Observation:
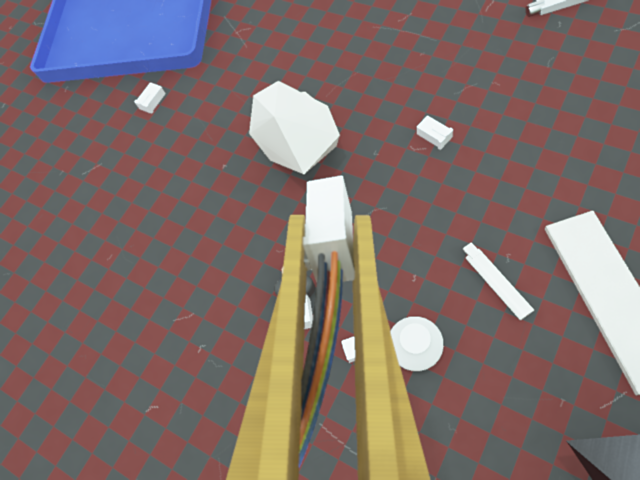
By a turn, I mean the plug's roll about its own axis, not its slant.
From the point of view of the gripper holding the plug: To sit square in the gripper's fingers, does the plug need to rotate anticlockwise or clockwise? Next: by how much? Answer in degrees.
clockwise, 12 degrees
